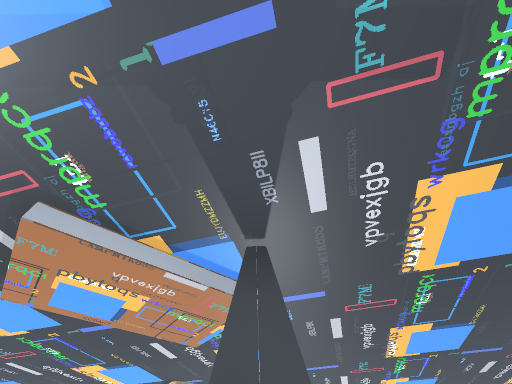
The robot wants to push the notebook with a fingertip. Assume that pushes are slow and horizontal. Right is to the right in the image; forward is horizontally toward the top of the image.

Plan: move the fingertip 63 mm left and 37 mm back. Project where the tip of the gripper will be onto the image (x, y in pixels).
[160, 286]

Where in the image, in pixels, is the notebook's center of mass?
[139, 294]

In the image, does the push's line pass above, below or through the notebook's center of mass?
Through it

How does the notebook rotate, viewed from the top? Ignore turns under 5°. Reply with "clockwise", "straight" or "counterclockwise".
straight

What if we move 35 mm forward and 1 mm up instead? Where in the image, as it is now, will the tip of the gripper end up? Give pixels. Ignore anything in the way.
[256, 203]

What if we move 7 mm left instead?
[244, 249]

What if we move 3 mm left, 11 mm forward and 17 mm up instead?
[250, 263]

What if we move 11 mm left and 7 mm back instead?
[237, 257]
